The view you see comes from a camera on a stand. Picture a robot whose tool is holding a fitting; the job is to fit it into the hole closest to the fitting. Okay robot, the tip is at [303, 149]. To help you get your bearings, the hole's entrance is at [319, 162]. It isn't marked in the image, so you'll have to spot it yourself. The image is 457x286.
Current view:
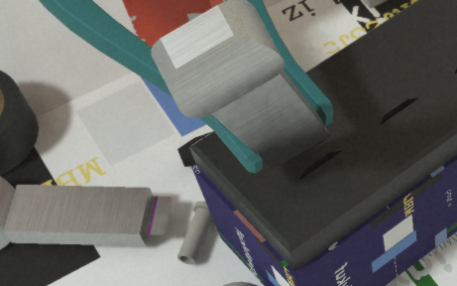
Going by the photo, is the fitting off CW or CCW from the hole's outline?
It's off 14° CW.
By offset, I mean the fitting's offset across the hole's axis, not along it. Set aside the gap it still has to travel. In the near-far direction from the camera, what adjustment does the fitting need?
Move it nearer the camera.
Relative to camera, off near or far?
Far
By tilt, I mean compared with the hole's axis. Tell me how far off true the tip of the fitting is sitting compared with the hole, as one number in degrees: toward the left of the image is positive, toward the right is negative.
-12°
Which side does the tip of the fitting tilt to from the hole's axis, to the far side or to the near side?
far side
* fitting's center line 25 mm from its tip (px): [275, 120]
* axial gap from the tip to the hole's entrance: 5 mm
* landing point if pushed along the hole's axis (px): [305, 159]
